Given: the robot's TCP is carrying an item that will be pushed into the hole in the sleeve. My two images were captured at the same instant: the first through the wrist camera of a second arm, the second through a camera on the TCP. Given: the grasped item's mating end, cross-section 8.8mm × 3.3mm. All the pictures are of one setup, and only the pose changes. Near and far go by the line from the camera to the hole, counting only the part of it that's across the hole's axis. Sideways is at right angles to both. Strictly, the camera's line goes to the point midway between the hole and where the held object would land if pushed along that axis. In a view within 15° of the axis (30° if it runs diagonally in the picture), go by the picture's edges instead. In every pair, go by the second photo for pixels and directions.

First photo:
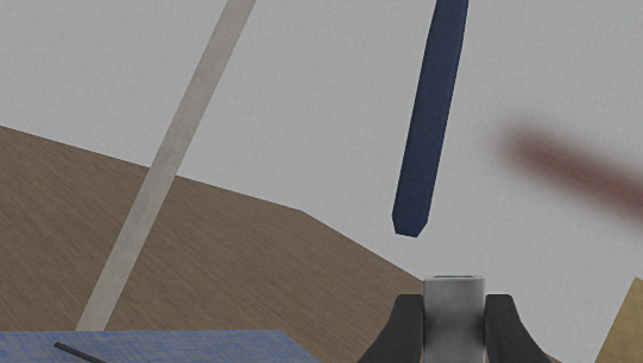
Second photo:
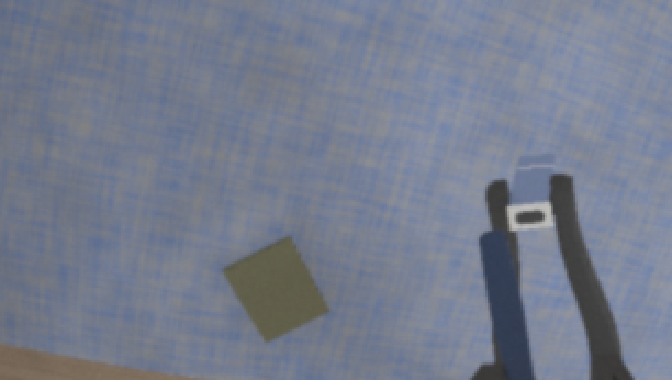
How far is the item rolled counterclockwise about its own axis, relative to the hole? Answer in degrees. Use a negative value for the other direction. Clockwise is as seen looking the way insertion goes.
0
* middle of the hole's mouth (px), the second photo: (529, 217)

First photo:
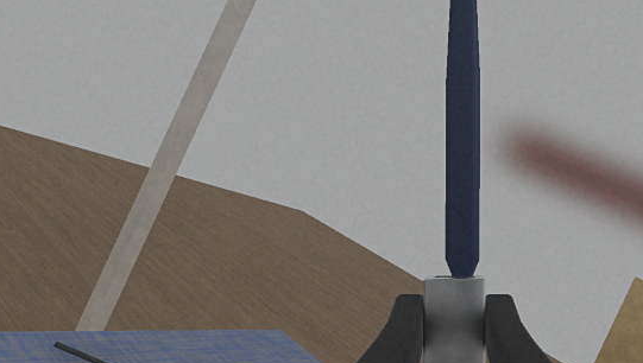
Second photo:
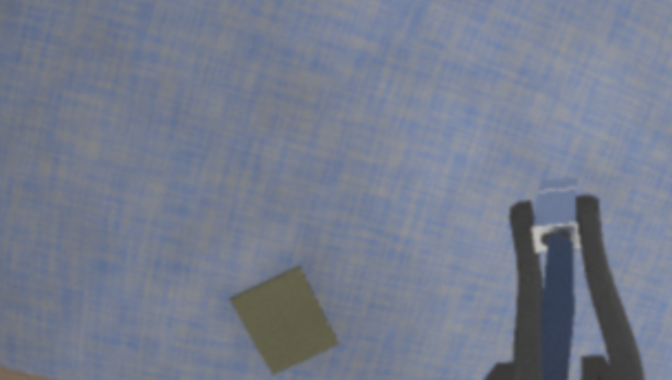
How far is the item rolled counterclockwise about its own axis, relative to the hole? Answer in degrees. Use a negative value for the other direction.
-26
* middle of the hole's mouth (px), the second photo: (555, 238)

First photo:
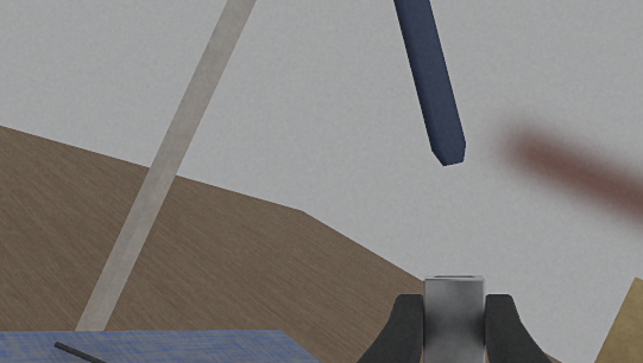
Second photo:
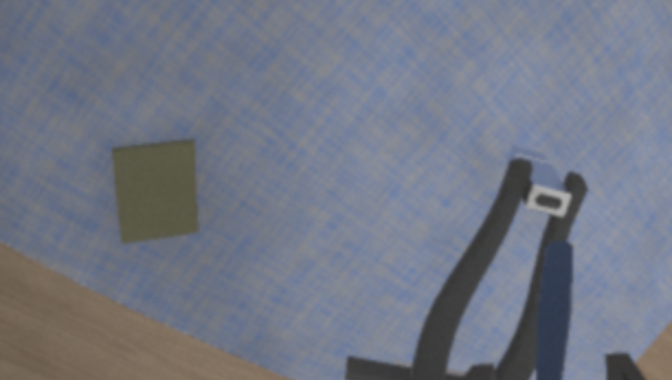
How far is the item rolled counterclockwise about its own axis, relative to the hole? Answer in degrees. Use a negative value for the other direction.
+25
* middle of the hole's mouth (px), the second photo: (548, 201)
